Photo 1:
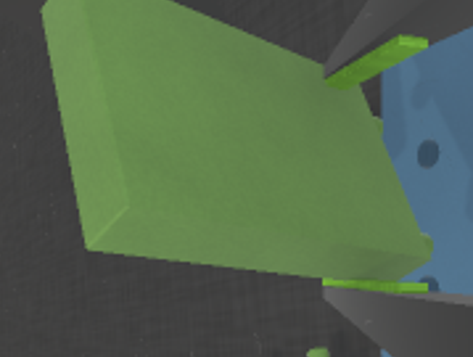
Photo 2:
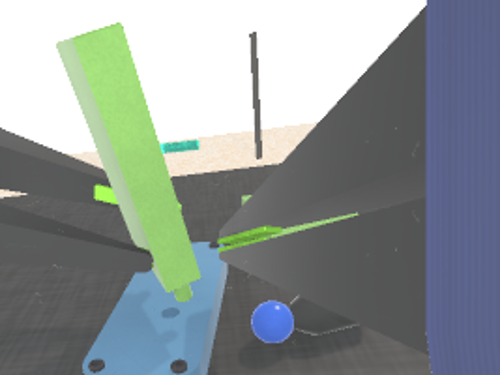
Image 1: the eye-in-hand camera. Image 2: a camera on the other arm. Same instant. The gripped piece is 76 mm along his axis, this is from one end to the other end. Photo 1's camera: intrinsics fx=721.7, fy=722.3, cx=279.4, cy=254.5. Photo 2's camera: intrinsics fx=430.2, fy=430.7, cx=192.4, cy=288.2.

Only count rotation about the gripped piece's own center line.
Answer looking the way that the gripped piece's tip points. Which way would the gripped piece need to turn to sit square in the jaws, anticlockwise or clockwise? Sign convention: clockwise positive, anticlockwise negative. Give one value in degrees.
29
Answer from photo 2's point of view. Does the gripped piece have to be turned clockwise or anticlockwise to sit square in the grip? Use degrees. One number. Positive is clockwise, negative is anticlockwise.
29
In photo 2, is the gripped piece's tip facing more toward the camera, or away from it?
away
